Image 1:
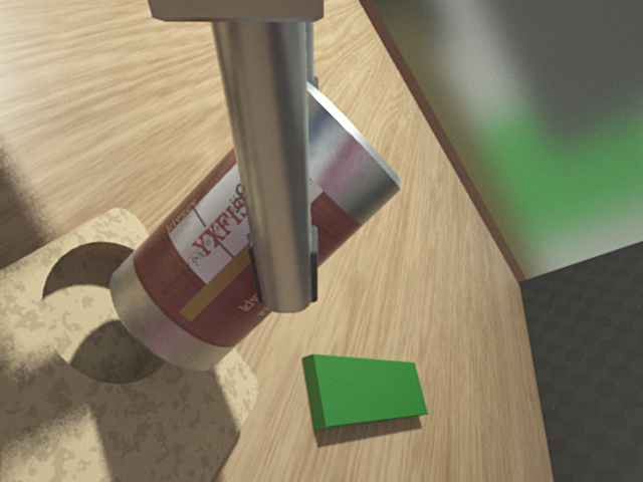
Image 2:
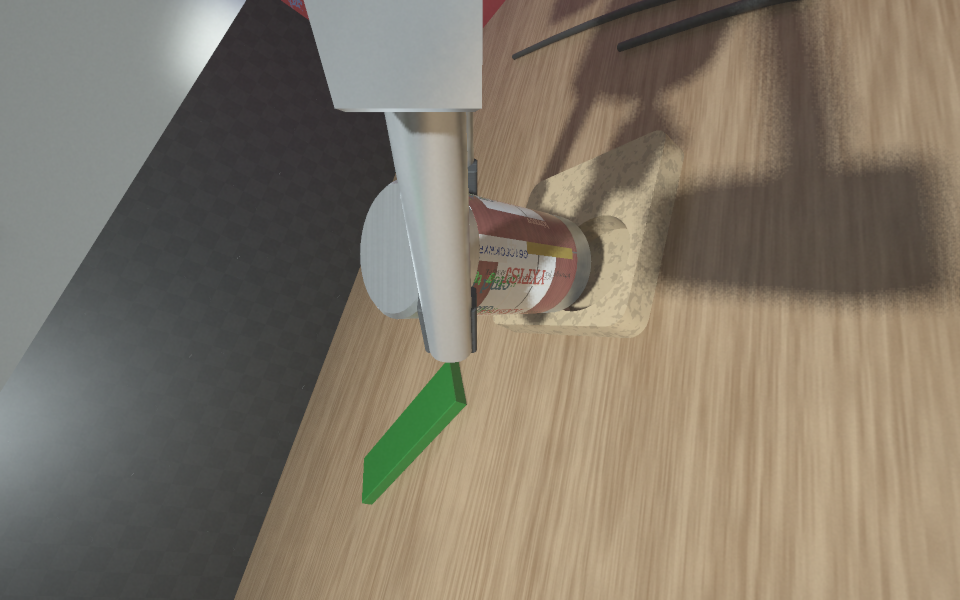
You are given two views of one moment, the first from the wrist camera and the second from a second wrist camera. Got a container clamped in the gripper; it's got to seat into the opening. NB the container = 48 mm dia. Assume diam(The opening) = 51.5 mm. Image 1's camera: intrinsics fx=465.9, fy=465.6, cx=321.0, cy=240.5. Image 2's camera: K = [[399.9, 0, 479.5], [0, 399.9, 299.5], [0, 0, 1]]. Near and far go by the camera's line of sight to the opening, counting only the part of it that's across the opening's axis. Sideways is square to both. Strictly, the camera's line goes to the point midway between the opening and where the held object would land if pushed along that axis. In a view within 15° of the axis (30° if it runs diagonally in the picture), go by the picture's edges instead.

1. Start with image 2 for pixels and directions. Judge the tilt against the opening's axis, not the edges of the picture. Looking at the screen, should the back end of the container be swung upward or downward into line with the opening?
upward

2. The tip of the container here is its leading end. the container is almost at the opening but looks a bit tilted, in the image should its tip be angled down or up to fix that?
its tip should be angled down.

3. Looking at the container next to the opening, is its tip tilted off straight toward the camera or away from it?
Its tip is tilted off away from the camera.

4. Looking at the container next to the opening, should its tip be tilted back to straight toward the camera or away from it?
Its tip should be tilted back toward the camera.

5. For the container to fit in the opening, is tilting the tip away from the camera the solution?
No

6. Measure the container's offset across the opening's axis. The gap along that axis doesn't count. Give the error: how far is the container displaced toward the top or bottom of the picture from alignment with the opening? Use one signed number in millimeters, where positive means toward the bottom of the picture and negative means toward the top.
+9.6 mm

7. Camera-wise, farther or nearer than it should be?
Farther
